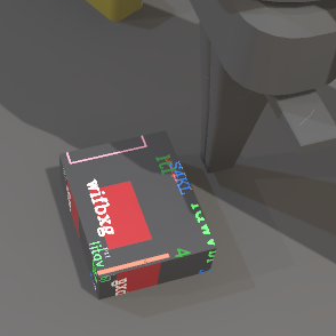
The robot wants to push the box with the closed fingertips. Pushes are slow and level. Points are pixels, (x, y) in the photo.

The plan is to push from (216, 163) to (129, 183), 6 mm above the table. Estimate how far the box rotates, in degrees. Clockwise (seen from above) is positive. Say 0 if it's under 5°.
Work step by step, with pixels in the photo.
In the photo, it goes mostly left.
The center of mass is at (133, 211). Projected to the push's height, it's at (133, 217).
The push's line passes above the center of mass.
Pushing left, above the center of mass, turns it counterclockwise.
Answer: -28
